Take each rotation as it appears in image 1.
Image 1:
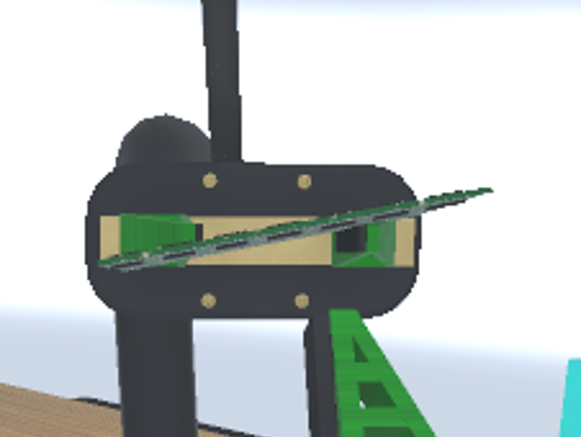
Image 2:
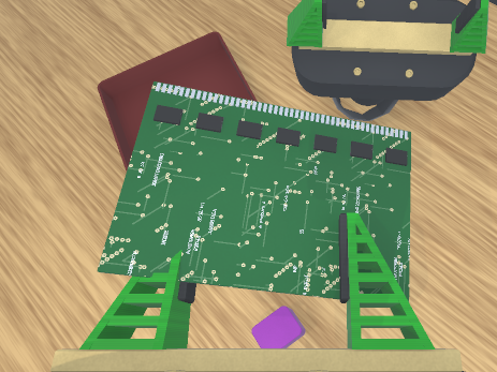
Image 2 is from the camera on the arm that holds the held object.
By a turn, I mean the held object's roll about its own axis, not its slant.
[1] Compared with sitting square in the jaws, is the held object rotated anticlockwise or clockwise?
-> Anticlockwise
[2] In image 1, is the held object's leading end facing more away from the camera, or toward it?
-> Toward
